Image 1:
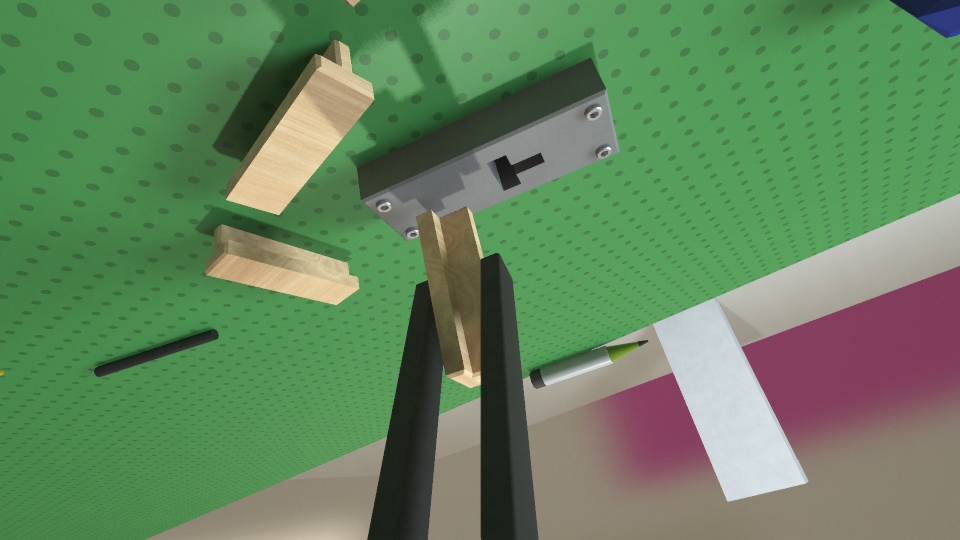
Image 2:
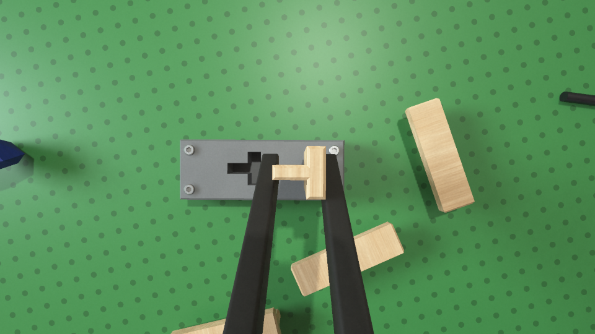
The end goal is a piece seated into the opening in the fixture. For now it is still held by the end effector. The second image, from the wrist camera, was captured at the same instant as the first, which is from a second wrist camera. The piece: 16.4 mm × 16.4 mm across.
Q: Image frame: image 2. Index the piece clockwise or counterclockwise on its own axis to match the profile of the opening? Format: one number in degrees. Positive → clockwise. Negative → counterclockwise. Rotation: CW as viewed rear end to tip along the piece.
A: 0.0
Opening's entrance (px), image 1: (518, 167)
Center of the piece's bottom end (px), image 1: (447, 216)
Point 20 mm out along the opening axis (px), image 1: (534, 214)
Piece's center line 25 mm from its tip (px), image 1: (461, 279)
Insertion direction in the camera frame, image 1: [-0.21, -0.85, 0.48]
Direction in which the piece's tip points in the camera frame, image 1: [-0.21, -0.85, 0.48]
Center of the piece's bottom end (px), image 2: (299, 169)
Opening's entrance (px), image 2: (244, 168)
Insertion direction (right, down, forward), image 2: [0.01, -0.01, 1.00]
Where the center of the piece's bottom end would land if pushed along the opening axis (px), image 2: (299, 169)
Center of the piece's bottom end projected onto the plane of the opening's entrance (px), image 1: (443, 199)
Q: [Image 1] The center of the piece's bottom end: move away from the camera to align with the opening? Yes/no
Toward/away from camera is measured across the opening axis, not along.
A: No
